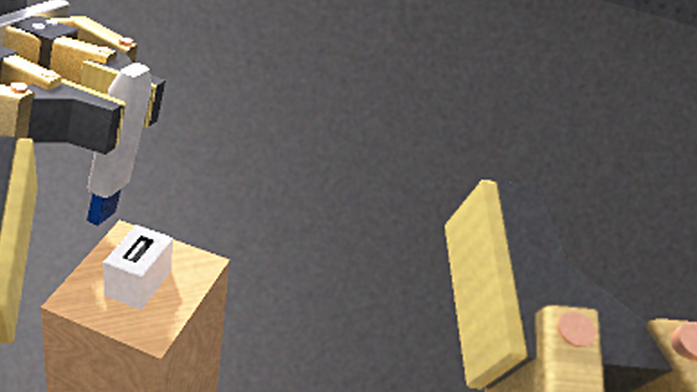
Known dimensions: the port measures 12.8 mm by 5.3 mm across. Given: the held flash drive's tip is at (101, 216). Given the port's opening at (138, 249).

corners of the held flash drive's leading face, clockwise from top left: (86, 220), (104, 207), (116, 212), (97, 226)
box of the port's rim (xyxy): [121, 235, 155, 263]
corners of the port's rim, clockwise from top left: (140, 235), (155, 240), (136, 263), (121, 257)
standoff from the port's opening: 7.2 mm
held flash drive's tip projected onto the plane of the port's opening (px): (101, 233)
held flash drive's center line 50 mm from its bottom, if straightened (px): (98, 83)
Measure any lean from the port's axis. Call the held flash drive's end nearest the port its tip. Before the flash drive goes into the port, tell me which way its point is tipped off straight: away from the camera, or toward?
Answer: Toward
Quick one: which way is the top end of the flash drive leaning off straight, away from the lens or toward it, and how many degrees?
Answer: Away from the lens, 7°
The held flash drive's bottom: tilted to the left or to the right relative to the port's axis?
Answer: left
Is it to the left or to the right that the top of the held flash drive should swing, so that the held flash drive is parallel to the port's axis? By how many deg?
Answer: left, 12°
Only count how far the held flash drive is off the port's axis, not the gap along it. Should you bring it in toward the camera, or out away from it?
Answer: In toward the camera
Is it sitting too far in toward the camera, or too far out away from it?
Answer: Too far out away from it
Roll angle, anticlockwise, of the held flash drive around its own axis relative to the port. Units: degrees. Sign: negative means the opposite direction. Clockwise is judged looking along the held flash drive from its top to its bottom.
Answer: 0
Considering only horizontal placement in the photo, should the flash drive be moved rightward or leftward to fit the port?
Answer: It should be moved rightward.
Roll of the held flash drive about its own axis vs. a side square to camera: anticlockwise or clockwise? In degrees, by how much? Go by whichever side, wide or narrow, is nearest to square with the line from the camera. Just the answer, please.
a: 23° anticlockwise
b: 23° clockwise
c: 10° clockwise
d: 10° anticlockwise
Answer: b
